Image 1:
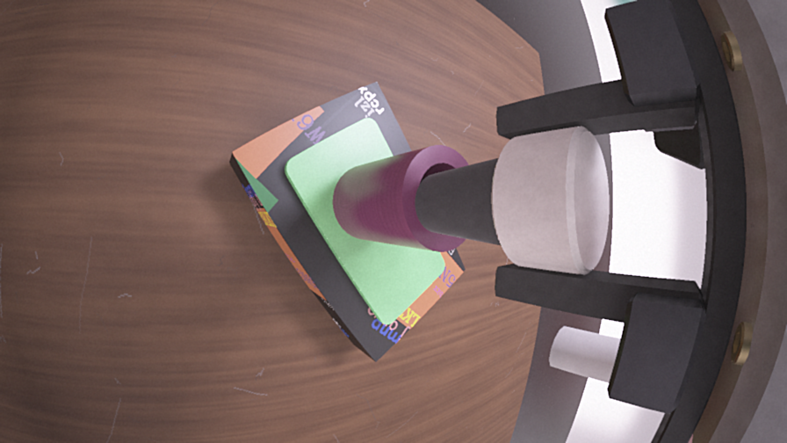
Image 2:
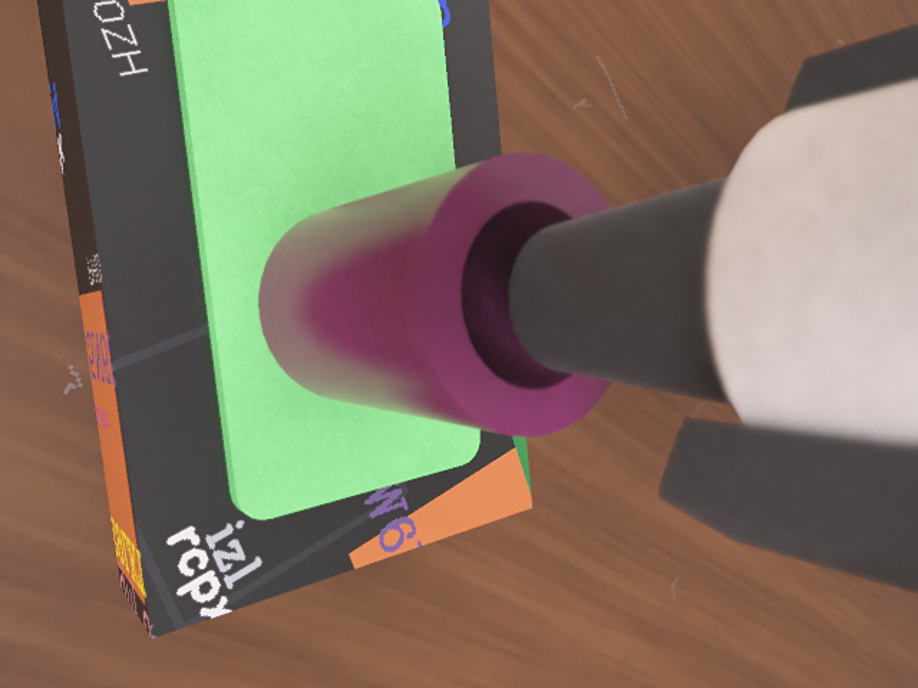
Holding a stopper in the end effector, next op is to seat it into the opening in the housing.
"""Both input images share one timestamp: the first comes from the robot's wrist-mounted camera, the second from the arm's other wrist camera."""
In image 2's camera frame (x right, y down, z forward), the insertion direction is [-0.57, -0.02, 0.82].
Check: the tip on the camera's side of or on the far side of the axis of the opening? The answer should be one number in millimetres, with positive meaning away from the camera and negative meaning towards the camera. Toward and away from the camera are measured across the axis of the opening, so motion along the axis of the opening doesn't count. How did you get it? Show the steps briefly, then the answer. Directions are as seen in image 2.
Image 2: tip at (565, 298), opening at (537, 295)
Image 1: tip at (437, 203), opening at (445, 198)
Let g be the gap along the axis, d the offset away from image 2's camera, and s the offset downward in image 2
s ≈ 0.4 mm
In image 2 it looks 3.0 mm out along the axis: 0.66 g + 0.75 d = 3.0
In image 1 it looks -2.2 mm out along the axis: 0.71 g - 0.63 d - 0.31 s = -2.2
Solving: g = 0.4 mm, d = 3.7 mm
Answer: 3.7
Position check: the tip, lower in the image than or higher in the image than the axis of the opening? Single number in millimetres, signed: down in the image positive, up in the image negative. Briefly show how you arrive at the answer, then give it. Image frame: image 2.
Tip at (565, 298), opening at (537, 295)
Gap along the axis ≈ 0.4 mm
Pushed straight in, it lands at (562, 298)
Its miss has a component of 3.4 px down in the image
Scale that way ≈ 9.15 px/mm
Offset = 3.4 / 9.15 = 0.4 mm
Answer: 0.4
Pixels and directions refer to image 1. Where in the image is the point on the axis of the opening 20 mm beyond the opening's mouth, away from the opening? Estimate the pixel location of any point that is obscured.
(504, 196)
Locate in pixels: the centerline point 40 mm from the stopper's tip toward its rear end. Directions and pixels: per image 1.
(581, 200)
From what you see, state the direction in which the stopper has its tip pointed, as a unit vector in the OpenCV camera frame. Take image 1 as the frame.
[-0.57, -0.03, 0.82]
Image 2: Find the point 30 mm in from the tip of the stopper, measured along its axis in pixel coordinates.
(840, 287)
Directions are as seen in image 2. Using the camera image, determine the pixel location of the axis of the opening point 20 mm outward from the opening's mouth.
(694, 288)
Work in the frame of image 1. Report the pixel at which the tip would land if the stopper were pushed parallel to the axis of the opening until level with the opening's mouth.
(436, 203)
